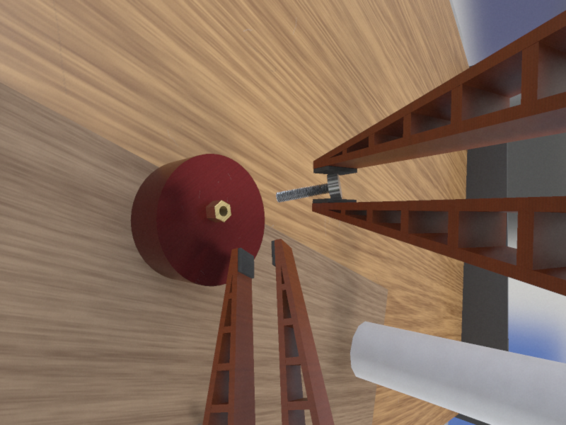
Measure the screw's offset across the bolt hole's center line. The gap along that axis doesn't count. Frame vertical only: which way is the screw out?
Toward the top
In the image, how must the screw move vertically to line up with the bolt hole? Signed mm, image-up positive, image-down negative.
-5.9 mm
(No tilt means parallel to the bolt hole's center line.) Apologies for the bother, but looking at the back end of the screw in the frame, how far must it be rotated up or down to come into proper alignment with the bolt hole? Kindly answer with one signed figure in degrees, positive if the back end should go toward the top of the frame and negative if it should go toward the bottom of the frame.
-6°
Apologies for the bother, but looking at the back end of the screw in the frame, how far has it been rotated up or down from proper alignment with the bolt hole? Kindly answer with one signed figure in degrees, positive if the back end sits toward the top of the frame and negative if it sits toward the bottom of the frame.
+6°
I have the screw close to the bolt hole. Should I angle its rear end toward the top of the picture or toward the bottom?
Bottom
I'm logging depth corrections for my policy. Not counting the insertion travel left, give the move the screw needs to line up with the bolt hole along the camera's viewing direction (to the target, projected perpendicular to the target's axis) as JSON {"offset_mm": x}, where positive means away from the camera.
{"offset_mm": -8.8}
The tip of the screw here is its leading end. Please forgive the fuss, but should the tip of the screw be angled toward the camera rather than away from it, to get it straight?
No
